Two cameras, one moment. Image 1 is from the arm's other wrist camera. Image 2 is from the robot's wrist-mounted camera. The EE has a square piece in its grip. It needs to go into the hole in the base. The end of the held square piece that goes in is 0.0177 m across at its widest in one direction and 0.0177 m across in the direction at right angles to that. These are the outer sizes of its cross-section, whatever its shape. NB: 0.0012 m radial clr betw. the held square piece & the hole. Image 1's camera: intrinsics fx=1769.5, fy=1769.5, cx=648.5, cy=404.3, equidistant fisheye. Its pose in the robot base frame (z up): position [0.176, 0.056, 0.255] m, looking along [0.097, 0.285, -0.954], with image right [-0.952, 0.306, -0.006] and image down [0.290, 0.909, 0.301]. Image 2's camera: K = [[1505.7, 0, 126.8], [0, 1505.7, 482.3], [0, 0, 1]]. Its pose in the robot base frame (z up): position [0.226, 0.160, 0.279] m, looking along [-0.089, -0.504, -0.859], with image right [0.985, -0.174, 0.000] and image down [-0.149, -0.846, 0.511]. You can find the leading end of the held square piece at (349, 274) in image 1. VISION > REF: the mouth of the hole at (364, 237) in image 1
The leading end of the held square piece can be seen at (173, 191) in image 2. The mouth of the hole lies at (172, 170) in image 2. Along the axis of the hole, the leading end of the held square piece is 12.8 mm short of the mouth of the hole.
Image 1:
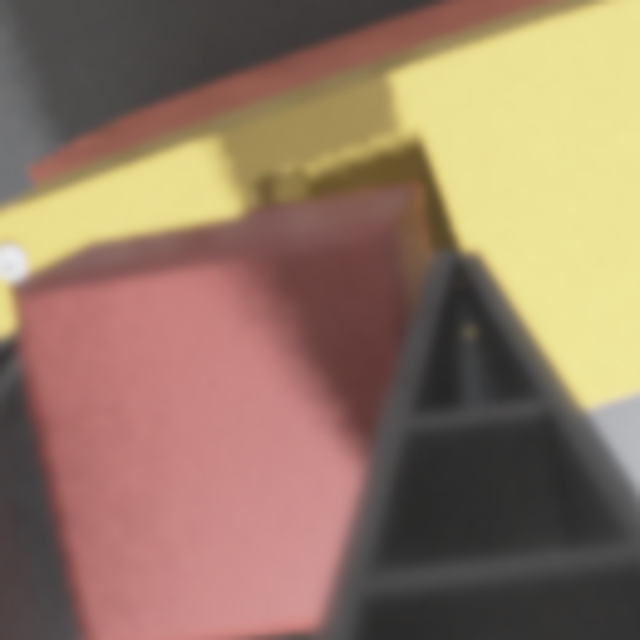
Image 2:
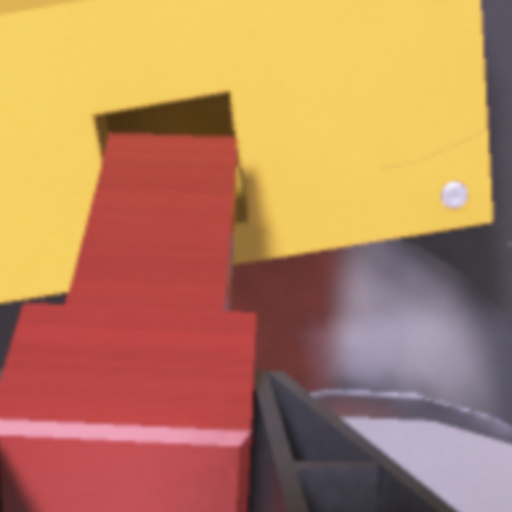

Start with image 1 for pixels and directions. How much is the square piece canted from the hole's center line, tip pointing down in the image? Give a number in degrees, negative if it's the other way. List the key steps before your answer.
Tip at (349, 274)
50 mm back along its center line: (290, 361)
If it were straight, that would be at (244, 421)
The difference has a component of 59.2 px up in the image
At about 12.29 px/mm, that's 59.2 / 12.29 = 4.8 mm
Its rear end leans asin(4.8 / 50) = 6° that way, so its tip points down in the image
Answer: 6
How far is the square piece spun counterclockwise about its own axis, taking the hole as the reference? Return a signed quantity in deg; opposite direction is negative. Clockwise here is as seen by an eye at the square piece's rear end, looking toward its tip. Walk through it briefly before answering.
Across its tip, its midline runs from (278, 286) to (422, 263)
Matched to the hole, that would run from (281, 298) to (419, 250)
So it's rolled about 10° clockwise
Answer: -10
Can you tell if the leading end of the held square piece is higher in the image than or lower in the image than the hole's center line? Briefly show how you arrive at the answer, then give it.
Tip at (349, 274), hole at (364, 237)
Gap along the axis ≈ 12.8 mm
Pushed straight in, it lands at (369, 248)
Its miss has a component of 10.7 px down in the image
Scale that way ≈ 8.71 px/mm
Offset = 10.7 / 8.71 = 1.2 mm
Answer: Lower
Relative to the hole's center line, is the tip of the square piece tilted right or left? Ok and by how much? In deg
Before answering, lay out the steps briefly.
Tip at (349, 274)
50 mm back along its center line: (290, 361)
If it were straight, that would be at (244, 421)
The difference has a component of 49.1 px right
At about 12.42 px/mm, that's 49.1 / 12.42 = 4.0 mm
Its rear end leans asin(4.0 / 50) = 5° that way, so its tip points left
Answer: Left, 5°
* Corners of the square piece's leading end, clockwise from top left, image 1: (265, 214), (410, 190), (433, 335), (290, 357)
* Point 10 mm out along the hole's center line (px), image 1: (349, 257)
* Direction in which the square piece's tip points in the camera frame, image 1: [-0.07, -0.21, 0.98]
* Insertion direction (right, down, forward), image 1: [0.01, -0.30, 0.95]
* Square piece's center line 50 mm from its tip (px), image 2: (143, 377)
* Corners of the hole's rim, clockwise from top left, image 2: (93, 116), (230, 92), (248, 222), (117, 243)
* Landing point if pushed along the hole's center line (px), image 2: (170, 161)
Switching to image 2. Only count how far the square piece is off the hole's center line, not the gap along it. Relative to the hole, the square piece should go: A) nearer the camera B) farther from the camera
B
